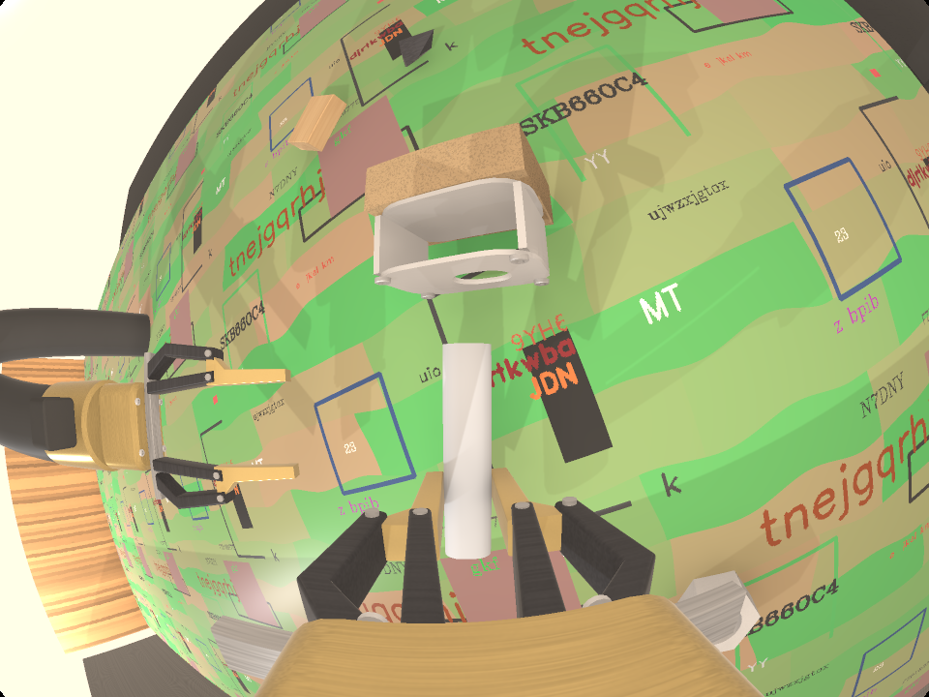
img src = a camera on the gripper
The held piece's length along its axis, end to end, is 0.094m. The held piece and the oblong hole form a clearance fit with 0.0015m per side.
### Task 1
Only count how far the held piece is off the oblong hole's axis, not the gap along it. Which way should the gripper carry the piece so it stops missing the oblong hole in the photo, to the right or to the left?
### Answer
It should carry it to the right.
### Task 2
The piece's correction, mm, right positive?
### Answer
7.3 mm
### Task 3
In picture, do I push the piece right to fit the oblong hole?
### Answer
Yes
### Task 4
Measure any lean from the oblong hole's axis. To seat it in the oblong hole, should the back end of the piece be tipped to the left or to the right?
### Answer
right
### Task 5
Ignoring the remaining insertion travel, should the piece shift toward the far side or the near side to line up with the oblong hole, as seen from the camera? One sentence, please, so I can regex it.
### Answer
It should shift toward the near side.
